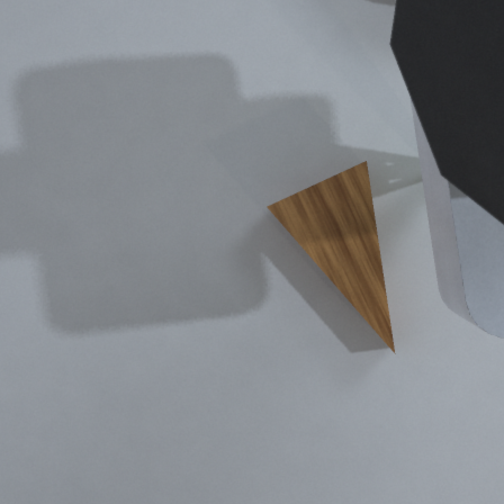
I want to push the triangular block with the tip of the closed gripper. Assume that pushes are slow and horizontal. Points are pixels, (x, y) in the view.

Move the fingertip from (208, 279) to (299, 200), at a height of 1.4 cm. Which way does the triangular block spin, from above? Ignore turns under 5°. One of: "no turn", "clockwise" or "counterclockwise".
clockwise
